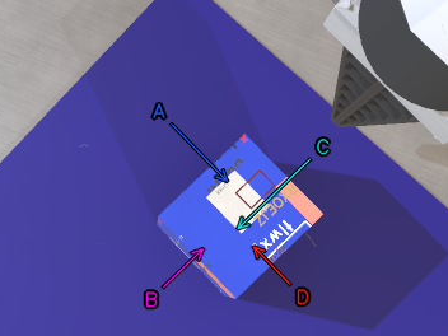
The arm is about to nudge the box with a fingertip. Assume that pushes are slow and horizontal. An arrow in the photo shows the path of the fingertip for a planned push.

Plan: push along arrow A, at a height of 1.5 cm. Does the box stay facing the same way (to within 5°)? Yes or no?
No
